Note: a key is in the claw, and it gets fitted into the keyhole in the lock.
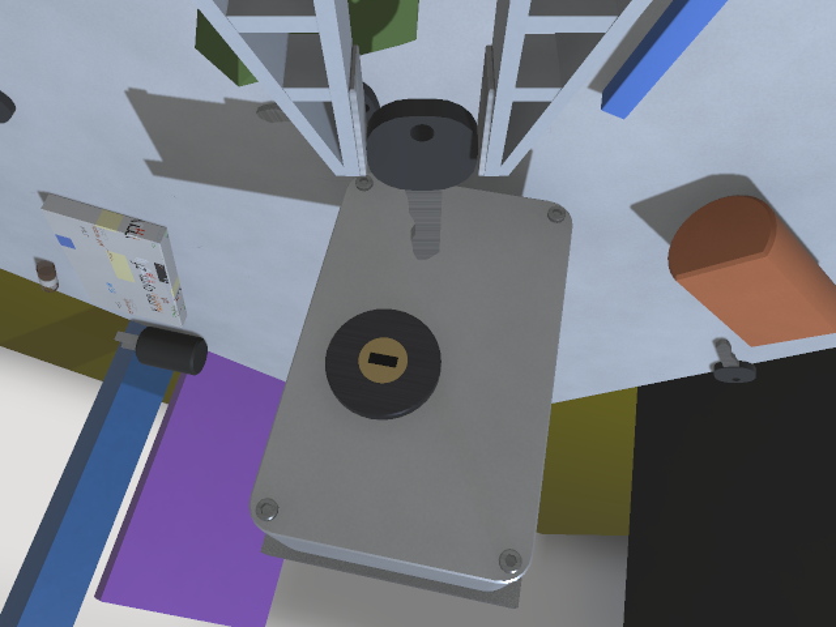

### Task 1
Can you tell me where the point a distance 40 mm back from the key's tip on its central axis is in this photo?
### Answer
(422, 124)
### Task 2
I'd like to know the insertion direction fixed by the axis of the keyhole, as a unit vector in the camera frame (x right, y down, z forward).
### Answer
[0.00, 0.43, 0.90]
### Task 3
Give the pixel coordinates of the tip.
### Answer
(422, 254)
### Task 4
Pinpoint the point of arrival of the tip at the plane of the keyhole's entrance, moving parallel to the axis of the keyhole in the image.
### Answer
(422, 333)
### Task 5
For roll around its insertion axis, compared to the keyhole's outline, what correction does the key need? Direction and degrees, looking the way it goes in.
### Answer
Clockwise 11.4°
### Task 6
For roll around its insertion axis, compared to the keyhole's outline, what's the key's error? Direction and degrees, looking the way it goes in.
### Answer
Counterclockwise 11.4°
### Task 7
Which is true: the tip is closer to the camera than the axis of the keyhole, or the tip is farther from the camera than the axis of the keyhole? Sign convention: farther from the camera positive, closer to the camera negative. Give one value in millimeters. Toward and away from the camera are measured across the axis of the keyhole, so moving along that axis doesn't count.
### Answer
7
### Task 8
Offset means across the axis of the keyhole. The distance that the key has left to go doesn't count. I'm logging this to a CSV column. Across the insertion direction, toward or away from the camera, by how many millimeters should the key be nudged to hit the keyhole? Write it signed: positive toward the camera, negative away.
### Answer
7
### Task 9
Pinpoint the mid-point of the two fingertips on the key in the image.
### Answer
(422, 154)
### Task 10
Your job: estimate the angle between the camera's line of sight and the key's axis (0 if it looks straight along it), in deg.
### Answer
31.6 degrees
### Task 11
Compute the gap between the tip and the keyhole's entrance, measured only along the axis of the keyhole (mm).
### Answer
42 mm
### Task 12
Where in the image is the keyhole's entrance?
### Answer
(383, 360)
